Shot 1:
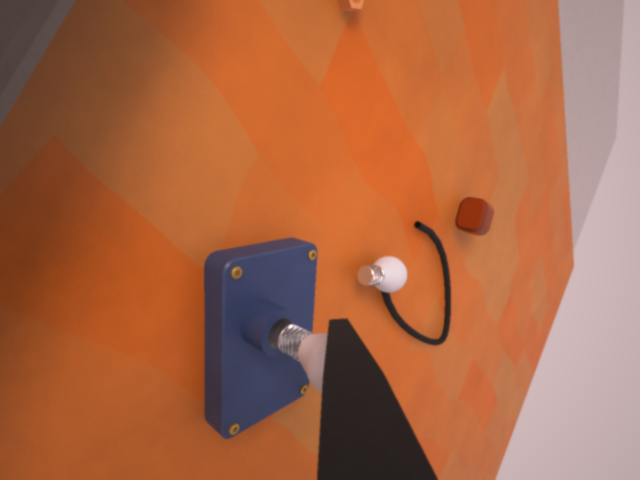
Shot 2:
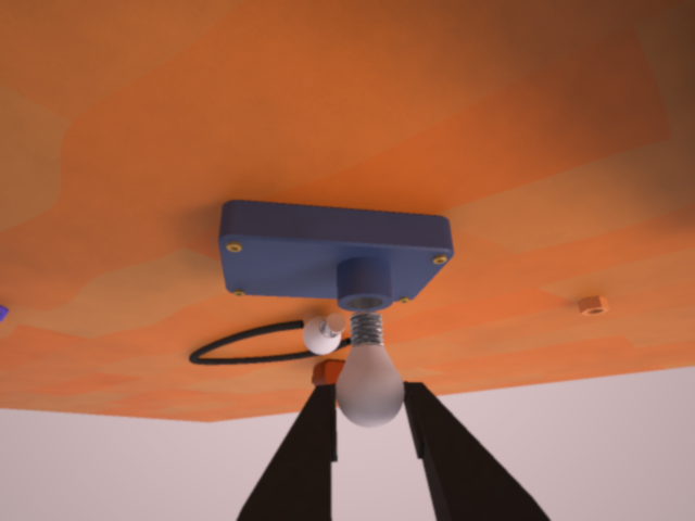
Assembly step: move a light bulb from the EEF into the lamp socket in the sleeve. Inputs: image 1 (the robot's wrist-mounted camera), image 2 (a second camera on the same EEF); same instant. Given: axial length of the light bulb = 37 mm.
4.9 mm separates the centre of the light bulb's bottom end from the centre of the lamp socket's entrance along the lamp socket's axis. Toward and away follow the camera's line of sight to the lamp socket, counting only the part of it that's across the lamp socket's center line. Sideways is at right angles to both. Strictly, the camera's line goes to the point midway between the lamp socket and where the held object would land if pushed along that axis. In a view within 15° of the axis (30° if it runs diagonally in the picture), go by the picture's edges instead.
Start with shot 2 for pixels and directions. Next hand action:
It's lined up and straight, so push it straight in.
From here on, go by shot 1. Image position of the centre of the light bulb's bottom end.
x=288, y=337
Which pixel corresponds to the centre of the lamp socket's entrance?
x=280, y=333
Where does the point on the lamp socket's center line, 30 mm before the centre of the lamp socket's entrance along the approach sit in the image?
x=335, y=363
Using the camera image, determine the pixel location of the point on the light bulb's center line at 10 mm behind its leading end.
x=305, y=347
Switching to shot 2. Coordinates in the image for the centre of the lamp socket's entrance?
x=365, y=303
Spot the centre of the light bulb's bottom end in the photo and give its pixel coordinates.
x=365, y=316
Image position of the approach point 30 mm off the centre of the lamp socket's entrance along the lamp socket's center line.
x=368, y=388
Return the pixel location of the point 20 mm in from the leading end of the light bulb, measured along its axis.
x=368, y=373
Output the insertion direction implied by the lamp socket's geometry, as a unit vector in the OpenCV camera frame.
[-0.02, -0.90, 0.44]
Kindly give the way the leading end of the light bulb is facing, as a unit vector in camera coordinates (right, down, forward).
[-0.03, -0.90, 0.44]
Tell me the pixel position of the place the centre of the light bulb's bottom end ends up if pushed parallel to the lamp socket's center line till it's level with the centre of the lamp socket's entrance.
x=365, y=303
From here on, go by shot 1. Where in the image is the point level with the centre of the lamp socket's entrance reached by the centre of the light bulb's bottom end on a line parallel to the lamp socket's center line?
x=280, y=333
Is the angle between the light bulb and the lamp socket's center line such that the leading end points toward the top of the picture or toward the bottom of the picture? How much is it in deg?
0°
